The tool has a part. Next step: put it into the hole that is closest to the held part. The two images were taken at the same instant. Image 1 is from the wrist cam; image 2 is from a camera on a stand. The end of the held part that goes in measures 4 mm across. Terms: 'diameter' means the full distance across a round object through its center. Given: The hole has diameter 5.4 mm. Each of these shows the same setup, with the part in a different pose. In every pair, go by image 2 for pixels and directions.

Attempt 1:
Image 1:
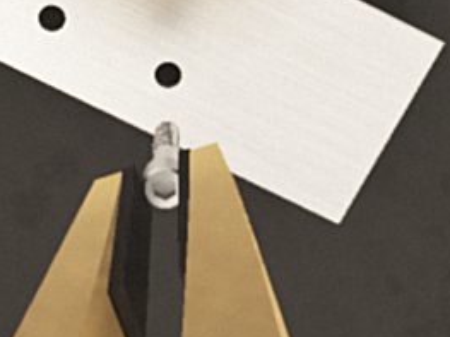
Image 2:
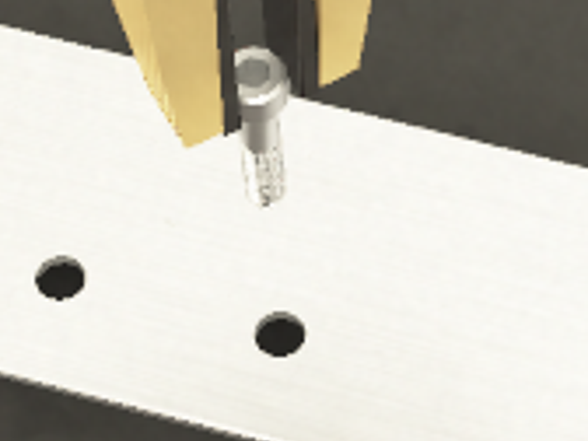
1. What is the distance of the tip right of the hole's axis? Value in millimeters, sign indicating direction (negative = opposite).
0

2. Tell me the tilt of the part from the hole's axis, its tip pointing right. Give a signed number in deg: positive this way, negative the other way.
0

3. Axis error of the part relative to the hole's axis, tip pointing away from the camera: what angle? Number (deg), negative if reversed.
0

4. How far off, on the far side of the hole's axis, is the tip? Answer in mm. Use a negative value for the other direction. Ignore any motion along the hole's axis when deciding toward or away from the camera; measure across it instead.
0

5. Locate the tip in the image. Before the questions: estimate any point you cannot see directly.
[265, 191]

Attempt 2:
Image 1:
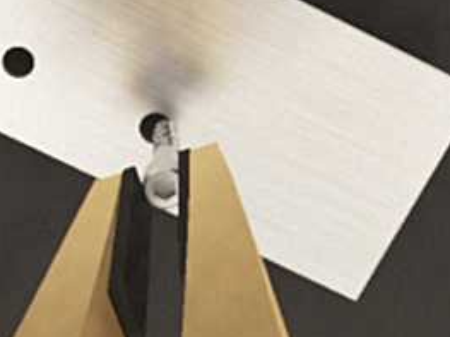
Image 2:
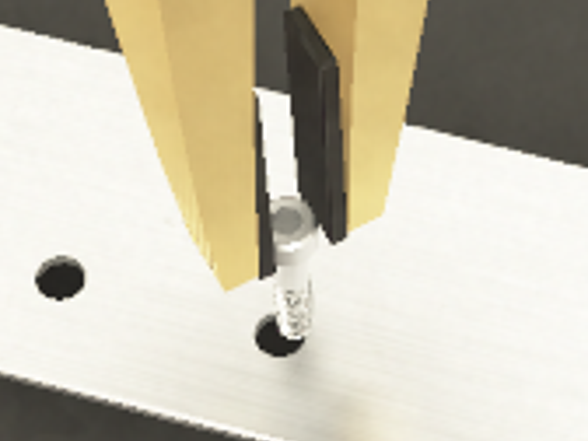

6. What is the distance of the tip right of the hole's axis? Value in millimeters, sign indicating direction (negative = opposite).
2

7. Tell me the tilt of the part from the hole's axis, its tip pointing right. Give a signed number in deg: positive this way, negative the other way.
0

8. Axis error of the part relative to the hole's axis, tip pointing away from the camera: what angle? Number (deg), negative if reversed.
0

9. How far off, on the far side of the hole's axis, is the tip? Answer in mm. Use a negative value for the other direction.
0

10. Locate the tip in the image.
[295, 322]

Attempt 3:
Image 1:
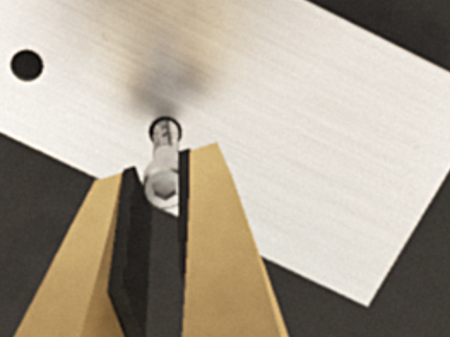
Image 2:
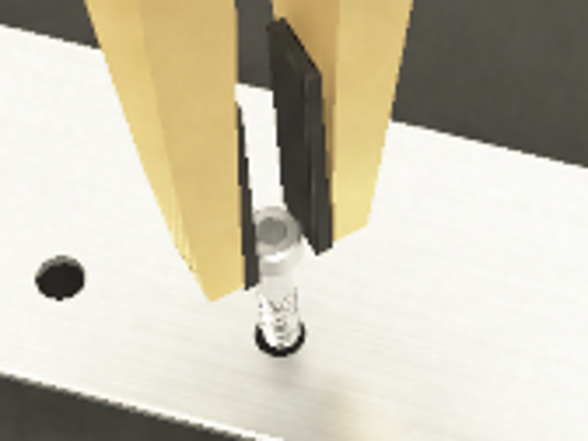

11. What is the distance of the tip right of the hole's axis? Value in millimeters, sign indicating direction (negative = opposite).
0

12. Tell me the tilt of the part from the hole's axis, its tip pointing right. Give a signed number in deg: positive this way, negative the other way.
0

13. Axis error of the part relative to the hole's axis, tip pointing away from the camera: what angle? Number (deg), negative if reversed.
0

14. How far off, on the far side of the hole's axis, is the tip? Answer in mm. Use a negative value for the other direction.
0

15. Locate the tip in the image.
[281, 332]
